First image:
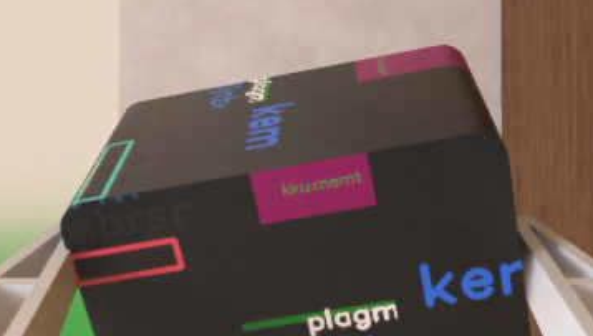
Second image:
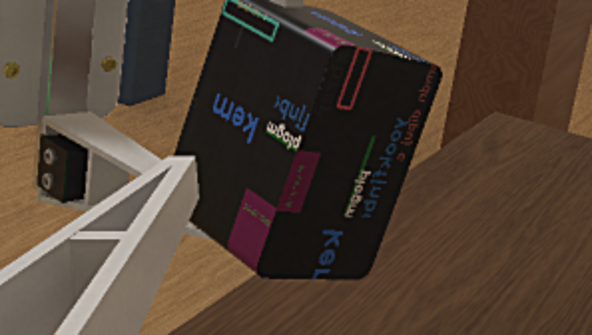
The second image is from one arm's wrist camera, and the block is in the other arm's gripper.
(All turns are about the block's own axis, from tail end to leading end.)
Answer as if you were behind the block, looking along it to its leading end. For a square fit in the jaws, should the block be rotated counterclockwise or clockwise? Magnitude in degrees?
clockwise, 12 degrees
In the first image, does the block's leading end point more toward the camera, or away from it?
away
